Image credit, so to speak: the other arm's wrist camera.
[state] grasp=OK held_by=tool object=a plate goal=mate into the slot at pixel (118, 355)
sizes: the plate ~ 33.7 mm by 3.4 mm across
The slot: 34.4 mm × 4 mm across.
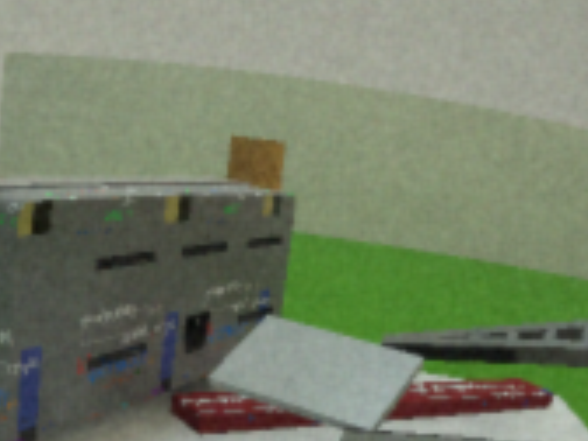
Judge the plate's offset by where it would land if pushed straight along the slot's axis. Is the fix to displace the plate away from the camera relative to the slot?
No

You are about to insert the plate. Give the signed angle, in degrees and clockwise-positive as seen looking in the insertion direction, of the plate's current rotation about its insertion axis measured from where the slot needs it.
-29.3°

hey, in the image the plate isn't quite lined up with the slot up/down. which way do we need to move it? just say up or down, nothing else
down

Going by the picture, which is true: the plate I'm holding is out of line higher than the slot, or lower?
higher

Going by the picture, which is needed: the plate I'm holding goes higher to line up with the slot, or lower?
lower

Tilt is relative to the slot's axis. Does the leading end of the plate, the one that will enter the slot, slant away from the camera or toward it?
away

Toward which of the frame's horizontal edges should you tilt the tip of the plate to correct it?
Toward the bottom edge

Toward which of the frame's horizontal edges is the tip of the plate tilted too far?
Toward the top edge
